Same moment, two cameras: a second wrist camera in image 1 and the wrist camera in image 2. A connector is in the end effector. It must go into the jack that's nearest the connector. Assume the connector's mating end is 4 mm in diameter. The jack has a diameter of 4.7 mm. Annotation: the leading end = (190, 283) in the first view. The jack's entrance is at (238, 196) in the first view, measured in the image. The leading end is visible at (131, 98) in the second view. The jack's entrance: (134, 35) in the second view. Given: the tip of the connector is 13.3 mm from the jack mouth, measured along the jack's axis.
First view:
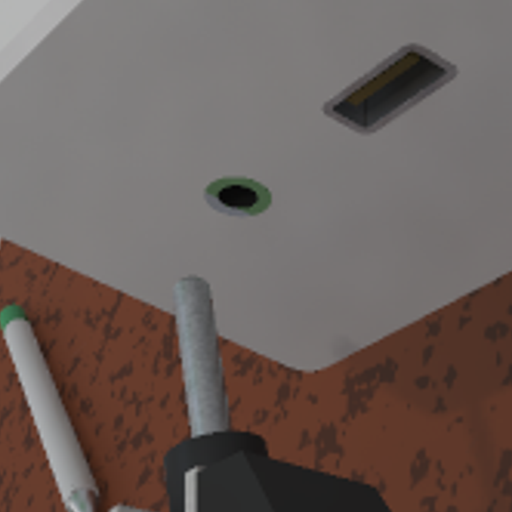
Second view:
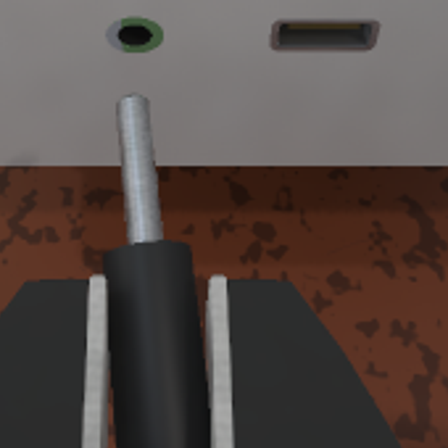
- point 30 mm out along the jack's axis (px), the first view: (215, 454)
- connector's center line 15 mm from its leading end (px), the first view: (210, 422)
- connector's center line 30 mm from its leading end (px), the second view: (158, 374)
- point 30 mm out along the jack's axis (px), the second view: (130, 251)
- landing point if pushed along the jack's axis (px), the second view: (133, 11)
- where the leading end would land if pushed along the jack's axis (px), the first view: (202, 179)

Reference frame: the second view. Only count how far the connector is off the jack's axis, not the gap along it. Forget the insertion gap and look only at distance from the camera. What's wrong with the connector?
Too close to the camera.

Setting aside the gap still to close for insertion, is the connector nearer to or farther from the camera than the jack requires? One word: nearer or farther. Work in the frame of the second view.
nearer

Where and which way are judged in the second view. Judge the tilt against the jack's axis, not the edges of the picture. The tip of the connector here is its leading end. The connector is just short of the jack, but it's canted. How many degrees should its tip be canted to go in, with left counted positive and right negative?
-7°

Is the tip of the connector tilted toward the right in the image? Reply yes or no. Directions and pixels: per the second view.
no

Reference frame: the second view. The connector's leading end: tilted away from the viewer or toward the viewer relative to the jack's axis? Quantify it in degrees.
toward, 12 deg

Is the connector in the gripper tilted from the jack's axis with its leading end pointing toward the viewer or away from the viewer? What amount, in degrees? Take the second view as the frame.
toward, 12 deg
